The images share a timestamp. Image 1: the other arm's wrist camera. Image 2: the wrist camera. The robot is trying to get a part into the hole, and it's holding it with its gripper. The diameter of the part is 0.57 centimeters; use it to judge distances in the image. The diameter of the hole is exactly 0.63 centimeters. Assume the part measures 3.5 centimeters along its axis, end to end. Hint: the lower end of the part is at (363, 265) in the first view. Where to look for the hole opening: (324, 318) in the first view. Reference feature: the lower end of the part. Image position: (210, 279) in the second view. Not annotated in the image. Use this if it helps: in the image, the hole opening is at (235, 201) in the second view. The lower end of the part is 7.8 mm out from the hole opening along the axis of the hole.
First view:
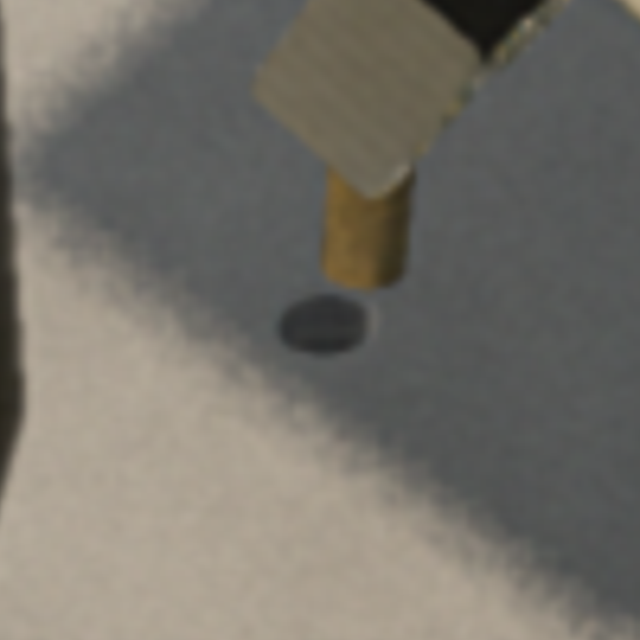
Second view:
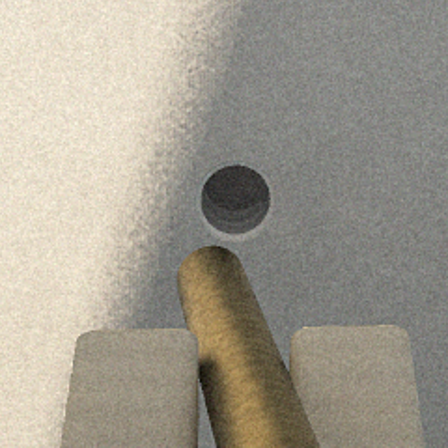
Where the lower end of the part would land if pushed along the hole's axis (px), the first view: (366, 356)
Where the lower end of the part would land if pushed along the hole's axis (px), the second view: (212, 251)
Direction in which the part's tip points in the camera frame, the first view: [-0.09, 0.88, 0.47]
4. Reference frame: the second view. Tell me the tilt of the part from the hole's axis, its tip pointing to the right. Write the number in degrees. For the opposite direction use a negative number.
-8
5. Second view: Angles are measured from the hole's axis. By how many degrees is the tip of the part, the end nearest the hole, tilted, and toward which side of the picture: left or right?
8° to the left
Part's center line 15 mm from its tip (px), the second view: (235, 353)
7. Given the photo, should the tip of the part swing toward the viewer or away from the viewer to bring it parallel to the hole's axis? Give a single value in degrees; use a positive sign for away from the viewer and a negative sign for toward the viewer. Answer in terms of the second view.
1
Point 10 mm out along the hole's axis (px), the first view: (320, 201)
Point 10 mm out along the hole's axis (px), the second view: (235, 233)
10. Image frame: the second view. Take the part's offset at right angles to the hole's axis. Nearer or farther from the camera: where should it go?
nearer
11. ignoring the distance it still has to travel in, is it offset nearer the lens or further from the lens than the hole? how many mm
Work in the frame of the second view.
further from the lens, 4.5 mm
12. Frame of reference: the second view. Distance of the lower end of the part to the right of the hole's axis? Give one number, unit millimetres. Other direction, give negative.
-1.9
